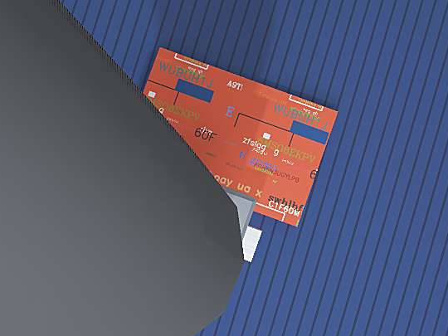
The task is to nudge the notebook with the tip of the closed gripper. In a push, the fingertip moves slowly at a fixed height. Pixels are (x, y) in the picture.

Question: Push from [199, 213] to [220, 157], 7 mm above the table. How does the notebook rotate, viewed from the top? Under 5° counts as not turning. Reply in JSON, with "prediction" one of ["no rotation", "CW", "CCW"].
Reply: {"prediction": "no rotation"}
